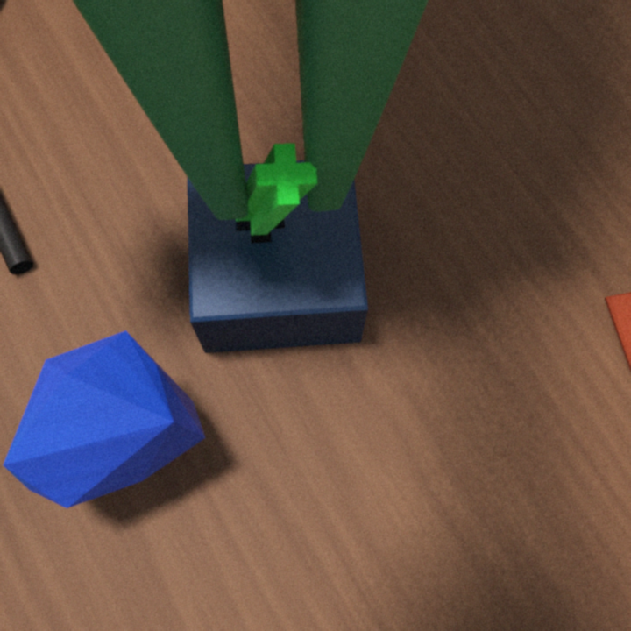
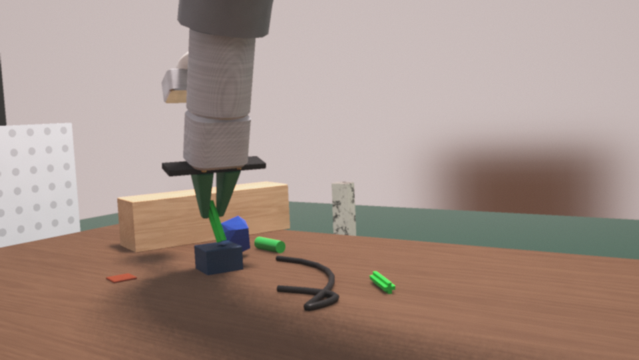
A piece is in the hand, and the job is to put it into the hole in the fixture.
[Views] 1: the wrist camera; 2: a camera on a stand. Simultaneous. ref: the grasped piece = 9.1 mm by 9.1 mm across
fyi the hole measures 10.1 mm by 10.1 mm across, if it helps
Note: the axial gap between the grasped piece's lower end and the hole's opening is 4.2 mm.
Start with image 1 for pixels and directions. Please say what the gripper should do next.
Swing the piece's top 7° left and 20° to the far side, pivoting on its bottom. Then slide it straight in.
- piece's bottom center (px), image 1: (257, 212)
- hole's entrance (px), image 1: (260, 220)
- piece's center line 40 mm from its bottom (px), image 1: (286, 173)
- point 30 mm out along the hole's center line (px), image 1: (249, 141)
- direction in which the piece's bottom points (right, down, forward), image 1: [-0.18, 0.01, 0.98]
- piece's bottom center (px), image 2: (221, 241)
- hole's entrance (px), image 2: (221, 245)
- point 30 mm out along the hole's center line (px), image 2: (219, 214)
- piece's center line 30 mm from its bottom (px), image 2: (211, 211)
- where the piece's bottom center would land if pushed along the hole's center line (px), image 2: (221, 245)
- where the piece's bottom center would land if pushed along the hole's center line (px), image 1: (258, 221)

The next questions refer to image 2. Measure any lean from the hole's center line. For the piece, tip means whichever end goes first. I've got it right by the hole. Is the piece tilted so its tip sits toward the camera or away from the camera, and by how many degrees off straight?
Tip toward the camera, 15°

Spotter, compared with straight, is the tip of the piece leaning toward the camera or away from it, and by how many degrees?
Toward the camera, 15°
